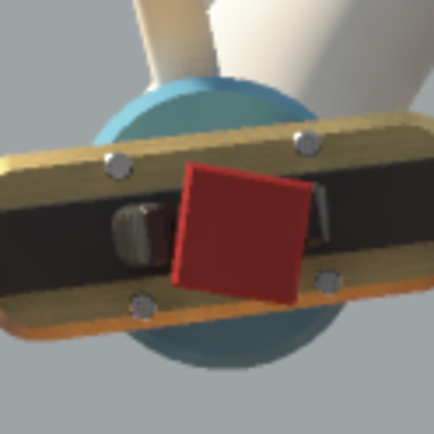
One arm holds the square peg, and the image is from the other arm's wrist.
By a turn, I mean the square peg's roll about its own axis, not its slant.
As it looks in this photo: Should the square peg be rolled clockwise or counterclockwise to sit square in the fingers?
Counterclockwise

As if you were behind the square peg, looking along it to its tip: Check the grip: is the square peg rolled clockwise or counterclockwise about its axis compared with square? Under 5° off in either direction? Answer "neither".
Counterclockwise
